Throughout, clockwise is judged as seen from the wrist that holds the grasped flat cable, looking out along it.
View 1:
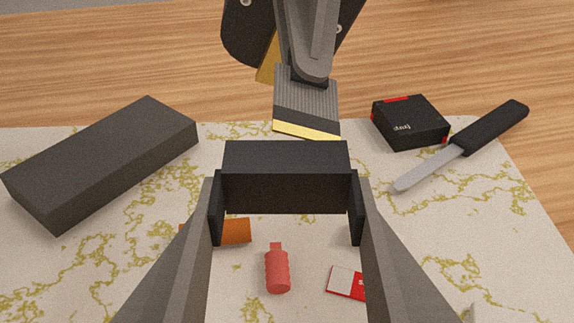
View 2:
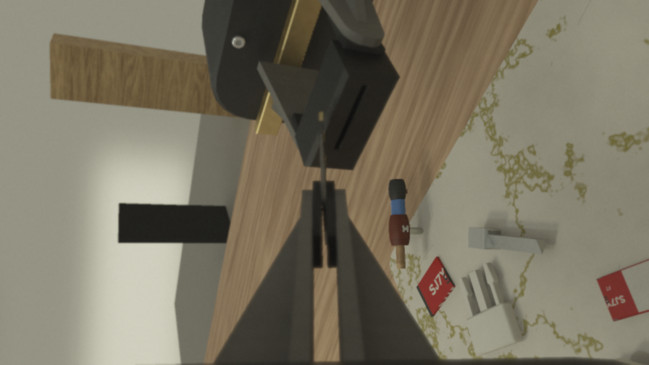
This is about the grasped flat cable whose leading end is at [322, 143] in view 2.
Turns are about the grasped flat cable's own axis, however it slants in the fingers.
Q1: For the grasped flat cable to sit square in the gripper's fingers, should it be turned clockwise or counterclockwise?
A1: Clockwise

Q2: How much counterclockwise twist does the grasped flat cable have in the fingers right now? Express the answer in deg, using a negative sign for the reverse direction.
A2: +2.0
